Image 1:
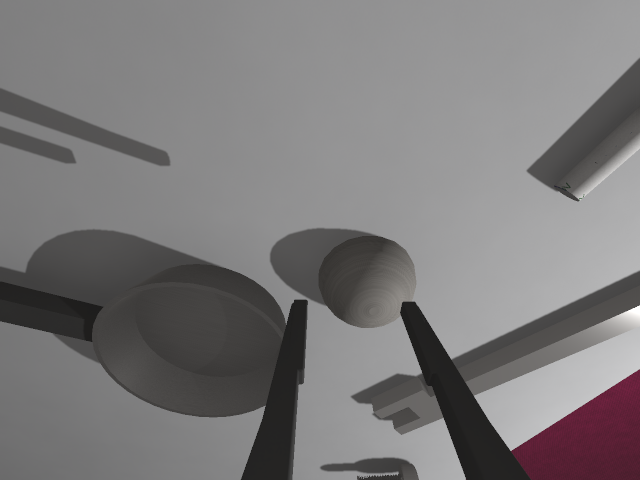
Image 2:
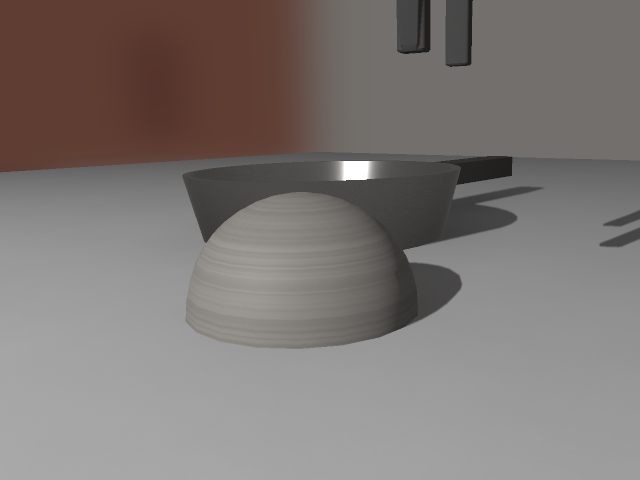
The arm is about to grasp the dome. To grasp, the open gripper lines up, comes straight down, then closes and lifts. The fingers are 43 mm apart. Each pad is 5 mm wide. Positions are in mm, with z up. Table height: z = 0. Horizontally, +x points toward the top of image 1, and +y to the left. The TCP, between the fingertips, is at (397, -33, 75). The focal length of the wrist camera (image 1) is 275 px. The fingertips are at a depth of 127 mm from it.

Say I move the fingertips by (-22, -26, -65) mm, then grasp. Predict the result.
A finger hits the dome on the way in.

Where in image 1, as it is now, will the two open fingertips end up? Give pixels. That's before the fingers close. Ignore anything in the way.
(347, 266) and (408, 268)
